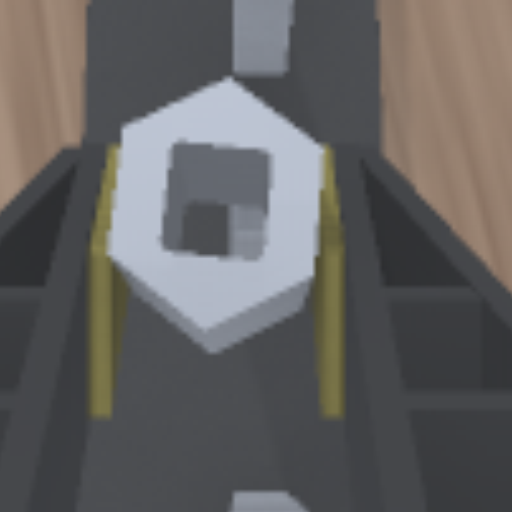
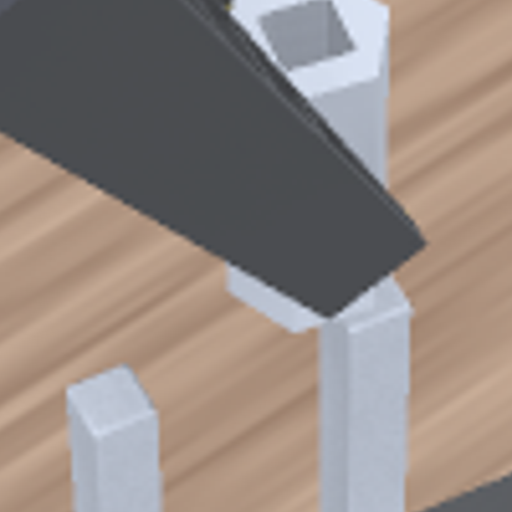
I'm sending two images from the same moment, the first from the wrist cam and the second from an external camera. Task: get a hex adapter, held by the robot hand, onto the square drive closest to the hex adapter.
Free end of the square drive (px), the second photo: (366, 293)
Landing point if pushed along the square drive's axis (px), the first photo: (222, 251)
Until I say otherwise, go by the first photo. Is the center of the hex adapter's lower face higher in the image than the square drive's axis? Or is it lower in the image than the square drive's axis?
Lower
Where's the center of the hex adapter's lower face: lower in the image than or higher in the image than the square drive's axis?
Lower
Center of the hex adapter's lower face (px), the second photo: (306, 268)
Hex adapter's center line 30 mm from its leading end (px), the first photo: (217, 204)
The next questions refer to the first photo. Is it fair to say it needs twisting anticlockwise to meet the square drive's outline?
Yes
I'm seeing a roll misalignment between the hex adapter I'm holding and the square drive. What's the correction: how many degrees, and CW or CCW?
6° CCW
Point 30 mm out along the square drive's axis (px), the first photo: (273, 141)
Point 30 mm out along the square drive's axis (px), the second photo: (370, 79)
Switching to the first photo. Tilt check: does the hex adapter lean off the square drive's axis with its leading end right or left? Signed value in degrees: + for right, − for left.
0
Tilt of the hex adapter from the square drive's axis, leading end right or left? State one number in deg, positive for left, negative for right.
0
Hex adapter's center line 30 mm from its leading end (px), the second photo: (306, 51)
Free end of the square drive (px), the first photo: (268, 195)
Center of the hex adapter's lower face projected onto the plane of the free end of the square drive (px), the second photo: (306, 281)
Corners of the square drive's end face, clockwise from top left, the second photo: (326, 283), (378, 262), (406, 303), (353, 325)
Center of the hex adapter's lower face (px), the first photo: (222, 249)
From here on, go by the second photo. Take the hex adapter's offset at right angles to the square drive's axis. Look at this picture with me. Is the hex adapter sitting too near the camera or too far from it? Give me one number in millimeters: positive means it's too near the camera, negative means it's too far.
-1.4 mm
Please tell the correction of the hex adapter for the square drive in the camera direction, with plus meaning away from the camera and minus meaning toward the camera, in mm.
-1.4 mm
